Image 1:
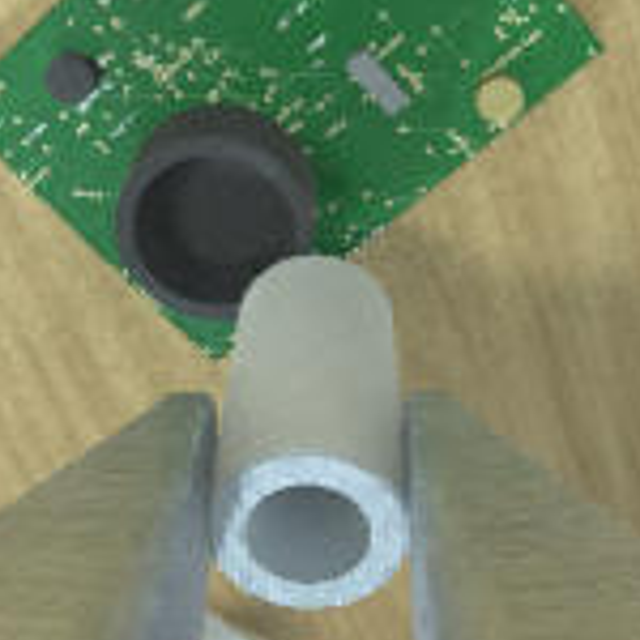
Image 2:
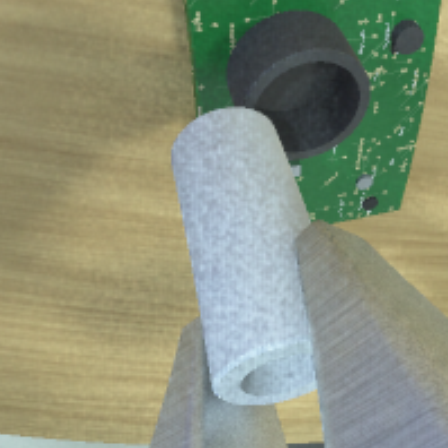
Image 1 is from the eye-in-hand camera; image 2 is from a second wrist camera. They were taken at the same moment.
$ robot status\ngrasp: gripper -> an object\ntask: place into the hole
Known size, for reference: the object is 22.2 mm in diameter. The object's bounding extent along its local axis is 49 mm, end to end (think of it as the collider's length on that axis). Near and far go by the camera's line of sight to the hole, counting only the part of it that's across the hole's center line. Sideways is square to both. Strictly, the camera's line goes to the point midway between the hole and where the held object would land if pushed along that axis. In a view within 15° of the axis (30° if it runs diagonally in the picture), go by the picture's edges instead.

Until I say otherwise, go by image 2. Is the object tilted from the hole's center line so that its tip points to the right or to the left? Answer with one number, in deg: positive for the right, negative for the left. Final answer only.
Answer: -2
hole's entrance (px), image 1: [213, 232]
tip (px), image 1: [315, 324]
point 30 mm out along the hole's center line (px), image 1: [192, 337]
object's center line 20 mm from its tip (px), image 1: [312, 396]
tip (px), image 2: [224, 150]
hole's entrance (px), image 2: [307, 109]
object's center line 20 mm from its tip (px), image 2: [247, 227]
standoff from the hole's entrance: 4.9 mm
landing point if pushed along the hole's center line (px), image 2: [220, 134]
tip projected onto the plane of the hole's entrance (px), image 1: [316, 308]
